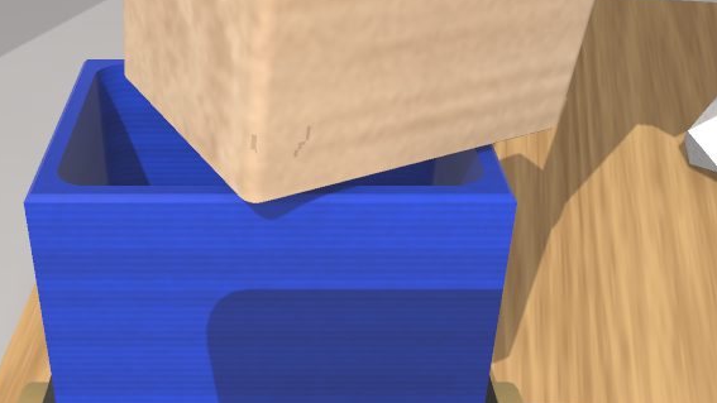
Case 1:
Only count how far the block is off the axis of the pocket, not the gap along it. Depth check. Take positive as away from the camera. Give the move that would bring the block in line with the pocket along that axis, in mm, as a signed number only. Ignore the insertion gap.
+1

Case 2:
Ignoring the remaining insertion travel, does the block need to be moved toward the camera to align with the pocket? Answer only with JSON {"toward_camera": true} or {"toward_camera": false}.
{"toward_camera": false}

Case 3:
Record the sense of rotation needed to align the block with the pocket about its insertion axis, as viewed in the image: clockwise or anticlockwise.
clockwise

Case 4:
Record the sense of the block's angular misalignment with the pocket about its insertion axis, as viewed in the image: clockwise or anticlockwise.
anticlockwise

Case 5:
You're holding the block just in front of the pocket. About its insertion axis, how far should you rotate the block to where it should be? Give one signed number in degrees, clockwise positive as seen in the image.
+30°

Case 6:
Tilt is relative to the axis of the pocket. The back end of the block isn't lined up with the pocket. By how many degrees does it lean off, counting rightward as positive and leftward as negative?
+5°

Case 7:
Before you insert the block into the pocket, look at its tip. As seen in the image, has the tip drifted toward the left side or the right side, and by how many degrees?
The left side, 5 degrees

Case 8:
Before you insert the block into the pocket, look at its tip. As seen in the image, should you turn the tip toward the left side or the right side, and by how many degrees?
The right side, 5 degrees

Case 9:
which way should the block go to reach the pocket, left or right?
left

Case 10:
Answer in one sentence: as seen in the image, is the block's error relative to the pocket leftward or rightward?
Its error is rightward.

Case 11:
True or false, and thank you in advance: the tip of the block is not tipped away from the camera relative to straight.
False
